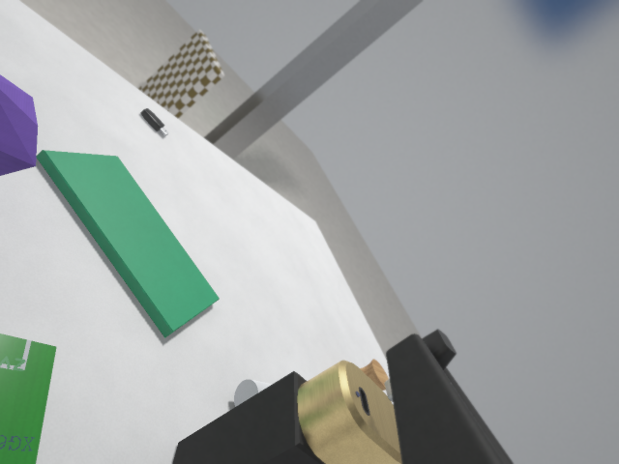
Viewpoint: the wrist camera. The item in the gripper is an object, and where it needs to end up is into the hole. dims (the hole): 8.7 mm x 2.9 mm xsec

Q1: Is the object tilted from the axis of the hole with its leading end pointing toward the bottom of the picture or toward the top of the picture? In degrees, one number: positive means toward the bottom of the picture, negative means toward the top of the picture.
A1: 10
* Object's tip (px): (388, 392)
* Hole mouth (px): (364, 400)
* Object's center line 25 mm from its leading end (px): (444, 342)
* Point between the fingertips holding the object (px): (416, 359)
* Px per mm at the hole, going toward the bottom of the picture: 3.3
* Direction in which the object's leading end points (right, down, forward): [-0.65, 0.72, 0.25]
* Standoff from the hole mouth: 8.8 mm
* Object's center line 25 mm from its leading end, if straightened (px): (455, 354)
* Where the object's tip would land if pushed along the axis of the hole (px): (366, 404)
